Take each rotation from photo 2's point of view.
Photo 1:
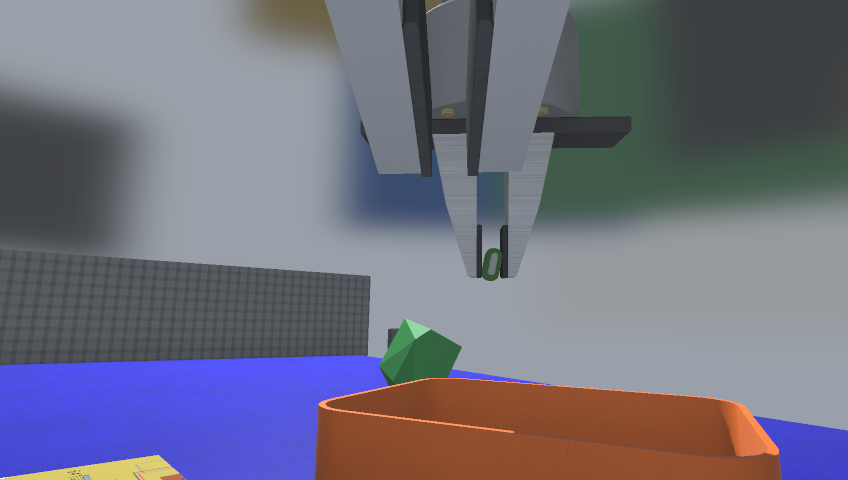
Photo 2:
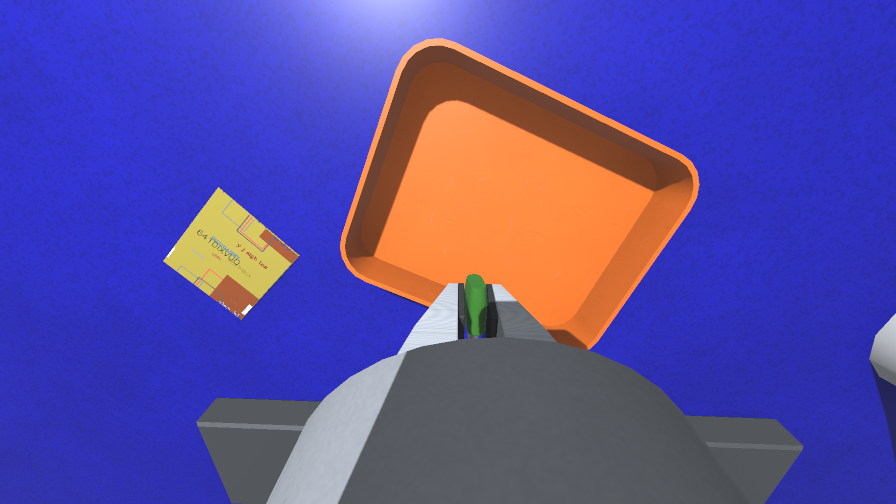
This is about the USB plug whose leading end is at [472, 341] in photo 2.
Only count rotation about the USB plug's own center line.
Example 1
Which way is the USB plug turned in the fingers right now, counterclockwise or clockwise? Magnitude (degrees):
counterclockwise, 11.0°

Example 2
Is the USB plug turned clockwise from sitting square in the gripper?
no
